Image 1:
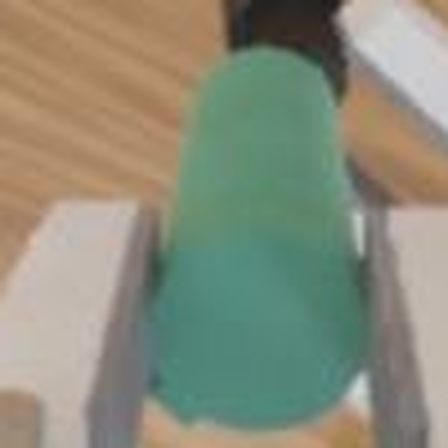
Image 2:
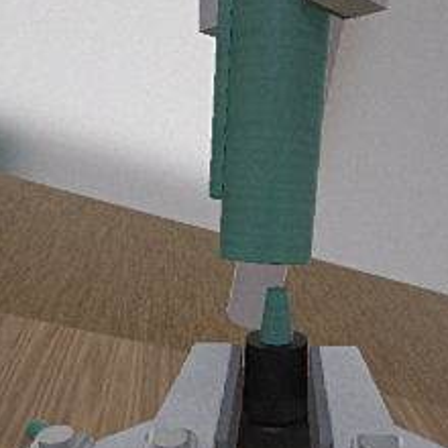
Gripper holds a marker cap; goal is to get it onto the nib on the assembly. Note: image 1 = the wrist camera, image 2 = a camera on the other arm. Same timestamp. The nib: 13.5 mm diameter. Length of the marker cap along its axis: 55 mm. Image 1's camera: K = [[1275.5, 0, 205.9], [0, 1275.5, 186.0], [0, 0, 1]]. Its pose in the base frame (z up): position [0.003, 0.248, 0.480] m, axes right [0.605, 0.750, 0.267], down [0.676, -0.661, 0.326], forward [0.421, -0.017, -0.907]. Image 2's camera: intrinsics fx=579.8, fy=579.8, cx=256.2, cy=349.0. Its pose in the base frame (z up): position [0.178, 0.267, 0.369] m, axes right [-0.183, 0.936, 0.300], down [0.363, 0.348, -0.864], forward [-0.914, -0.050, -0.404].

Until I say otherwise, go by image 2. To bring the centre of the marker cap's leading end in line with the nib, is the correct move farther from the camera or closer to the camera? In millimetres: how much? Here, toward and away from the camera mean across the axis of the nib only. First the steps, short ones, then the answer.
Image 2: leading end at [264, 260], nib at [277, 289]
Image 1: leading end at [263, 119], nib at [310, 121]
Let g be the gap along the axis, d the offset away from image 2's camera, and s the offset to the right in image 2
s ≈ -2.6 mm
In image 2 it looks 5.6 mm out along the axis: 0.96 g + 0.27 d = 5.6
In image 1 it looks -1.5 mm out along the axis: 0.47 g - 0.74 d - 0.47 s = -1.5
Solving: g = 4.1 mm, d = 6.3 mm
=> closer, 6.3 mm
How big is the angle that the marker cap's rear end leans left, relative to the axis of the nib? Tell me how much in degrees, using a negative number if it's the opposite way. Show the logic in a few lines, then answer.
Leading end at [264, 260]
30 mm back along its center line: [275, 97]
If it were straight, that would be at [267, 94]
The difference has a component of 8.5 px right
At about 5.51 px/mm, that's 8.5 / 5.51 = 1.5 mm
Its rear end leans asin(1.5 / 30) = 3° that way, so its leading end points left
=> -3
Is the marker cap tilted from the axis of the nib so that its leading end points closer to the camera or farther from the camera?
closer
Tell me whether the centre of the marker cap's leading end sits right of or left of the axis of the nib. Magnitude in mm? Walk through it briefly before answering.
Leading end at [264, 260], nib at [277, 289]
Gap along the axis ≈ 4.0 mm
Pushed straight on, it lands at [264, 280]
Its miss has a component of 13.5 px left
Scale that way ≈ 5.15 px/mm
Offset = 13.5 / 5.15 = 2.6 mm
=> left, 2.6 mm
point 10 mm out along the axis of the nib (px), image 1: [319, 160]
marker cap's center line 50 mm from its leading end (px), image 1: [259, 308]
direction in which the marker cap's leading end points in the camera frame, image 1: [0.05, -0.37, 0.93]
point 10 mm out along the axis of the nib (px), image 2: [278, 236]
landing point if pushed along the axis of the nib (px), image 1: [260, 104]
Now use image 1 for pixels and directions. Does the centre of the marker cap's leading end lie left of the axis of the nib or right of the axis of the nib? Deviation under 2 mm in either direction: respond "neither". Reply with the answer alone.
left
